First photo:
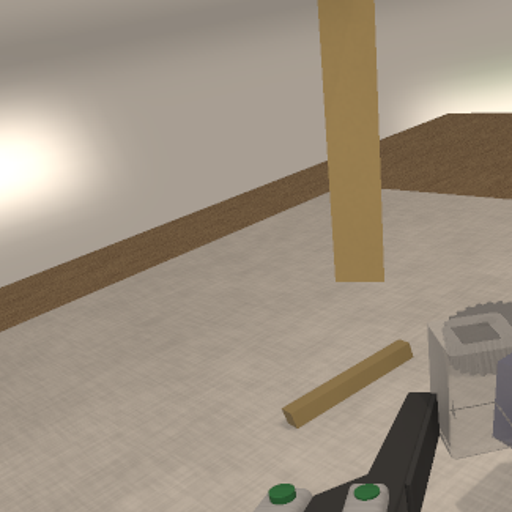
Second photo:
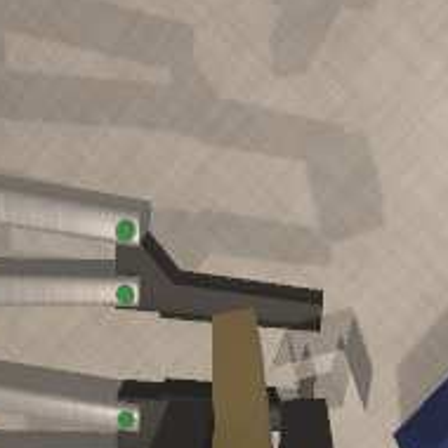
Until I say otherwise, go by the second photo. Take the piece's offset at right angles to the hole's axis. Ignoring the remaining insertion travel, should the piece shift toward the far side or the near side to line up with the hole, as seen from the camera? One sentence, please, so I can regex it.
It should shift toward the far side.
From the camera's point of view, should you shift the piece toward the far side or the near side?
The far side
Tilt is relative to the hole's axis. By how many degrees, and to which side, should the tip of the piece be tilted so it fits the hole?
12° to the right
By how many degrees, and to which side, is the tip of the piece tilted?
12° to the left
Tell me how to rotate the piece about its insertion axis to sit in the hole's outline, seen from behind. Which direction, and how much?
Counterclockwise, 10 degrees
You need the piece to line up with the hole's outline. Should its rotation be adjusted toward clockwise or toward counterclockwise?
It should be adjusted toward counterclockwise.
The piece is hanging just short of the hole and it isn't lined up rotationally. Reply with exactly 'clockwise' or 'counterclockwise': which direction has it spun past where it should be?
clockwise
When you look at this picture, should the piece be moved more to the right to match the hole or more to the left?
right
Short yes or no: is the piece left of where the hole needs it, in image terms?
Yes
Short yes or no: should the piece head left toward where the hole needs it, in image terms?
No
